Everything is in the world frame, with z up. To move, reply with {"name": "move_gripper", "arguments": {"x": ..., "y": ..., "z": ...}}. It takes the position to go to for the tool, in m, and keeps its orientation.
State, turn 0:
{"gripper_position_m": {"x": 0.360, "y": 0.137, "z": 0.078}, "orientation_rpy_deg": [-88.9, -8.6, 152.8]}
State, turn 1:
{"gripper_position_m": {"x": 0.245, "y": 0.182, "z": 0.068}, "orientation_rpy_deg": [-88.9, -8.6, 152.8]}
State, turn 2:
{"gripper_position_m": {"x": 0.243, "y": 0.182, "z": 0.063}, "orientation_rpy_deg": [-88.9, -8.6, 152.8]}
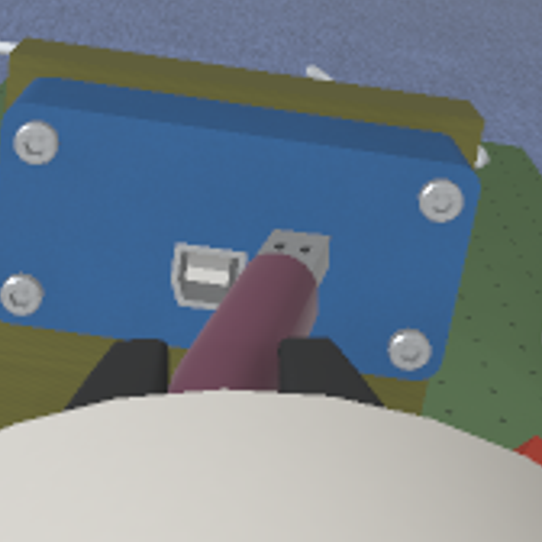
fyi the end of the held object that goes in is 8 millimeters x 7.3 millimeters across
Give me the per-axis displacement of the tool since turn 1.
{"x": -0.002, "y": 0.000, "z": -0.005}
